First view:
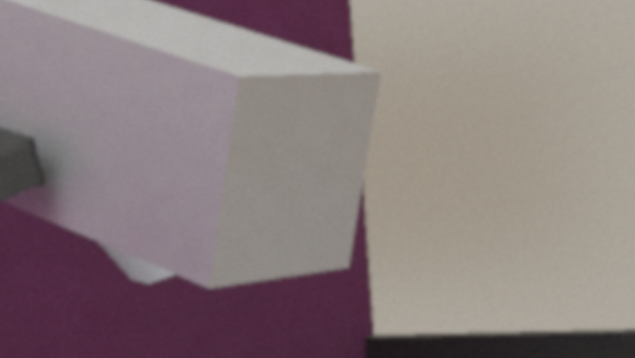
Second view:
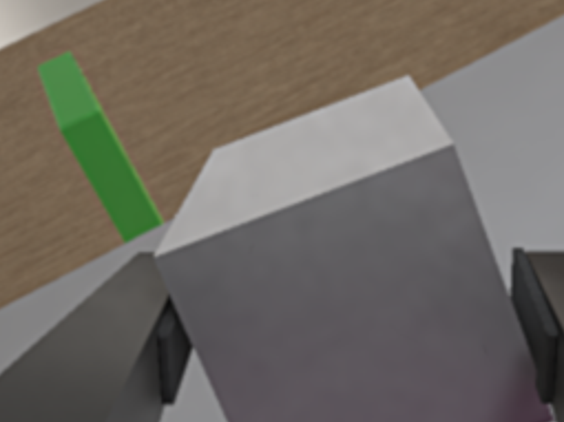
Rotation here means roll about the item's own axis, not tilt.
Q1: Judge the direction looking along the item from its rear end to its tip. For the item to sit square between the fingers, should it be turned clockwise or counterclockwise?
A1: clockwise

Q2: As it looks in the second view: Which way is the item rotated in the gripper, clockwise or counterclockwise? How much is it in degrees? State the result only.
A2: 20.8 degrees counterclockwise

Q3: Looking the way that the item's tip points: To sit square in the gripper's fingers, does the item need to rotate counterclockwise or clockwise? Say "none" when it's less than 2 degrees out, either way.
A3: clockwise
